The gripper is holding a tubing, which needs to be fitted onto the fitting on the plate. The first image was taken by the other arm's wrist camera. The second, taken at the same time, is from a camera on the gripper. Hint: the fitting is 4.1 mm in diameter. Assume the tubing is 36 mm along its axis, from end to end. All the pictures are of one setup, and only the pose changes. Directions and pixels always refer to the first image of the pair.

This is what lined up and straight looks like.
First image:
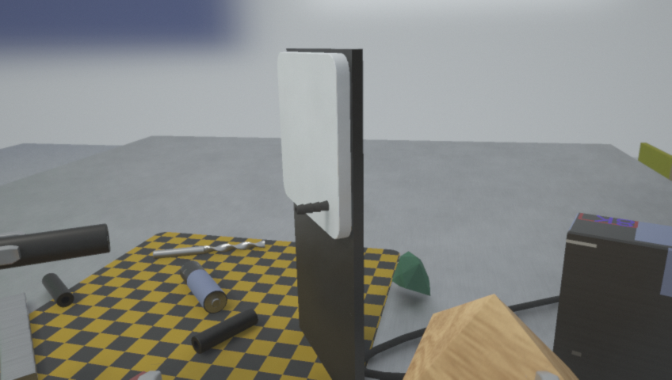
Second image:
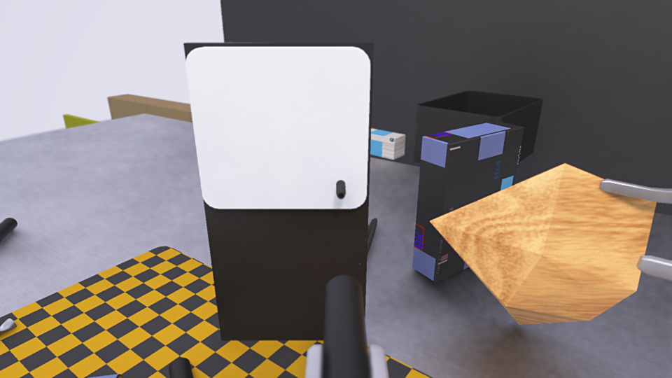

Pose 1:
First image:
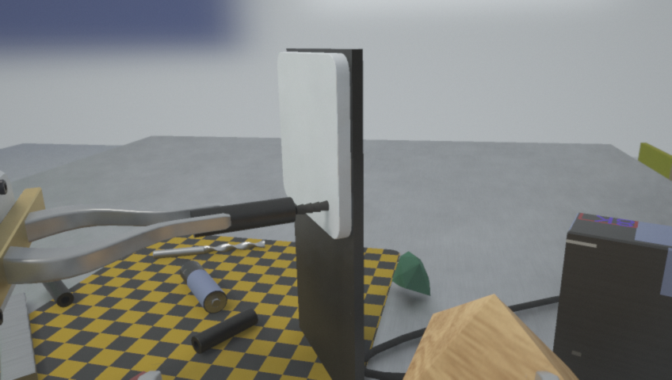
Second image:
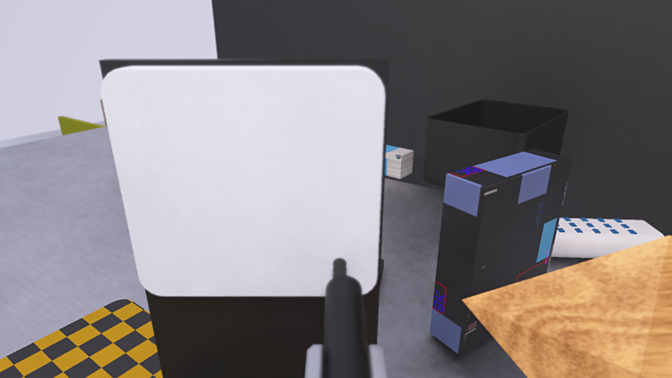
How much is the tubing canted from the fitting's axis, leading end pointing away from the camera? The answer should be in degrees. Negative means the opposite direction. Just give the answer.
0.0

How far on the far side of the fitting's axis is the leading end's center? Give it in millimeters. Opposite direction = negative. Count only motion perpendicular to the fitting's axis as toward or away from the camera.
-1.2

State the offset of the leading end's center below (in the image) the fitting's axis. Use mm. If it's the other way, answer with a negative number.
-0.5
